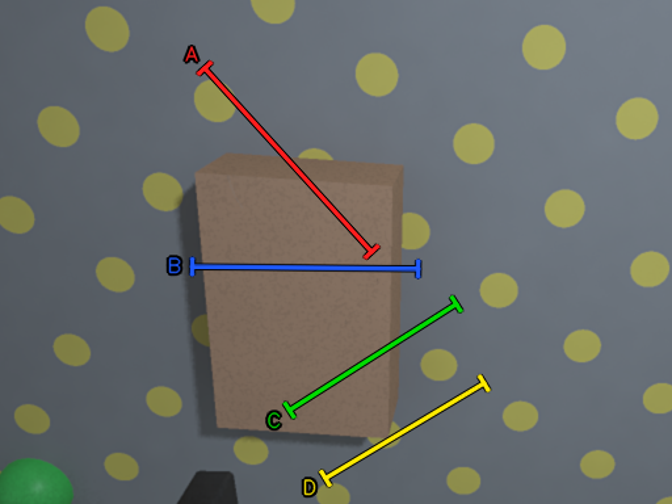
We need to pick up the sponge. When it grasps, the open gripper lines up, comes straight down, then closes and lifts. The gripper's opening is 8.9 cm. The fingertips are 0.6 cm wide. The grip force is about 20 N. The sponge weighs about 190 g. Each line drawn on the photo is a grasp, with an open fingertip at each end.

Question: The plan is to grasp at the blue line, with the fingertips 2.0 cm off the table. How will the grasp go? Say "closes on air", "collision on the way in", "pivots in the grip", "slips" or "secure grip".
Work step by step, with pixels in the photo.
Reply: Open fingertips: [192, 266] and [418, 268]
Way in: clear.
The fingers overlap it by 1.1 cm from their tips.
Width at the pads: 7.0 cm
Once gripped, the pads press on it head-on.
Weight: about 190 g
Center of mass: [308, 298], 1.6 cm horizontally from the middle of where it's gripped
The pads can hold that.
Answer: secure grip
